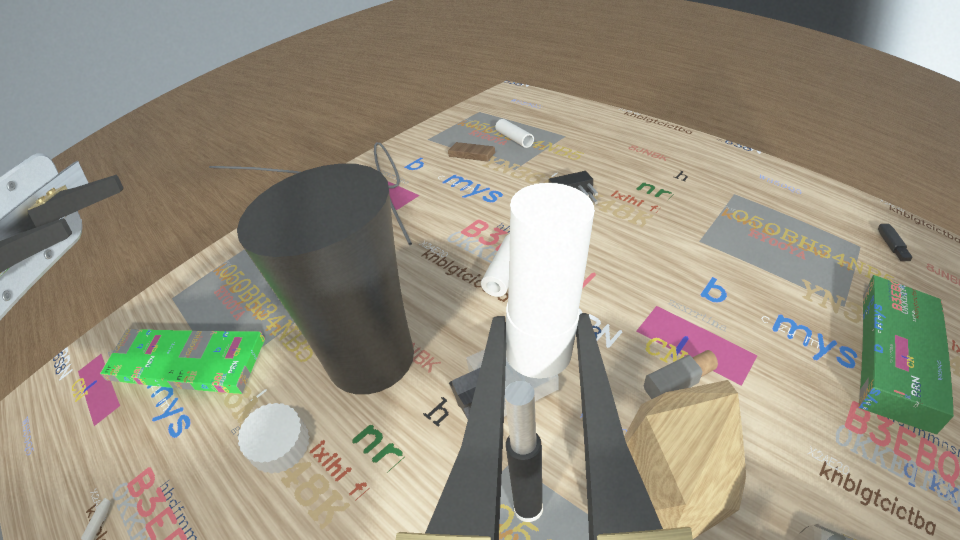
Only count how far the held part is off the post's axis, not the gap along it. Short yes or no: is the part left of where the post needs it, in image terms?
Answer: No

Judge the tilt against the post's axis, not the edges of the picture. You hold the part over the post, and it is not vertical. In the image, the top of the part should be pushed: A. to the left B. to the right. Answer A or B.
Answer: A

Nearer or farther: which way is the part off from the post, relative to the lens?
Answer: Nearer

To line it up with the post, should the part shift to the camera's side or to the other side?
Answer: the other side

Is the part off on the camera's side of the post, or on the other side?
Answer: the camera's side
